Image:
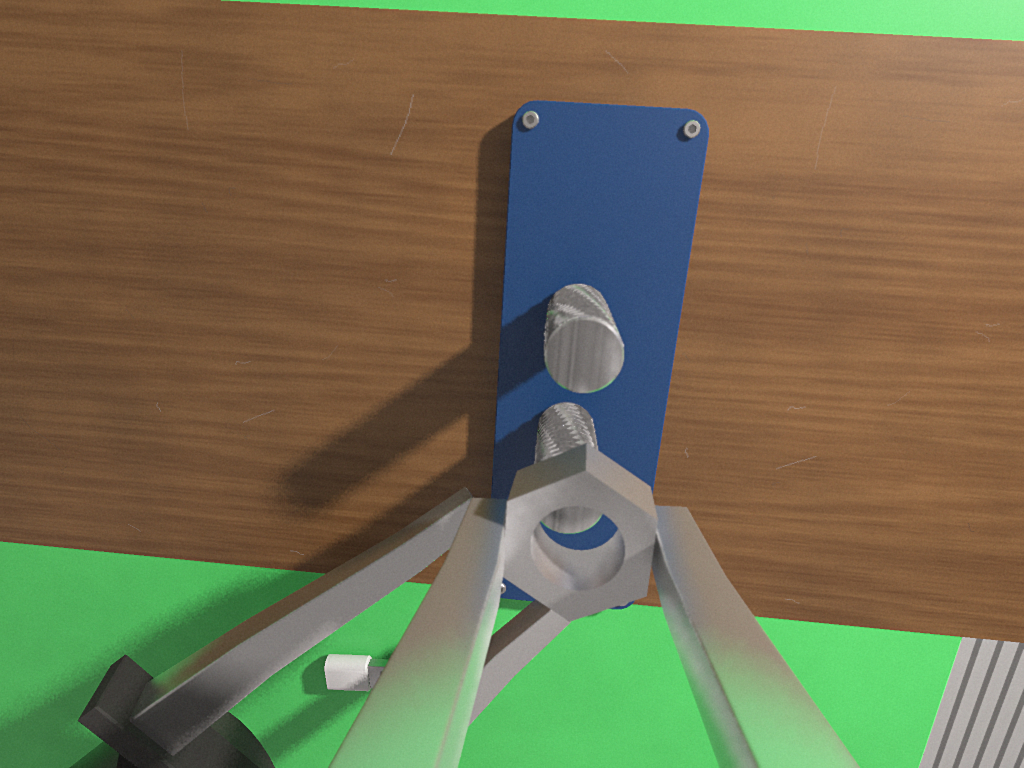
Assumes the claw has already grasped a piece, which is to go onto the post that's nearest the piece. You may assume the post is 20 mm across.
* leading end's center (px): (579, 512)
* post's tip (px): (568, 503)
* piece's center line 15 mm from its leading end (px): (577, 544)
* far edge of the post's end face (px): (570, 533)
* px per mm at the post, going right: 3.8
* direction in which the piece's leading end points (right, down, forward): [0.14, -0.25, 0.96]
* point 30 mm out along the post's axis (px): (571, 574)
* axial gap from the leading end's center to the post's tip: 10.5 mm
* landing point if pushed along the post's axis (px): (577, 491)
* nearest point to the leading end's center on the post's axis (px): (569, 525)
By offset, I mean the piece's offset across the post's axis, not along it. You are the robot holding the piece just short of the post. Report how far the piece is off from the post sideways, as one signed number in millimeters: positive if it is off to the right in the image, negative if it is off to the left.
+2.5 mm
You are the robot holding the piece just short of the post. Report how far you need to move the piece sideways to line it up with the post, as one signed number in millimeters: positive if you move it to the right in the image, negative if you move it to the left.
-2.5 mm
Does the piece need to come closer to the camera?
No.
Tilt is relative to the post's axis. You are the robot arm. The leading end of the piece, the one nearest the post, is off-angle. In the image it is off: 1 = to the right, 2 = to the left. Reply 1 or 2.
1
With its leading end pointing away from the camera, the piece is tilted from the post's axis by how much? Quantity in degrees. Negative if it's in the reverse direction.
4
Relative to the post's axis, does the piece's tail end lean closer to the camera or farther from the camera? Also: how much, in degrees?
closer, 4°
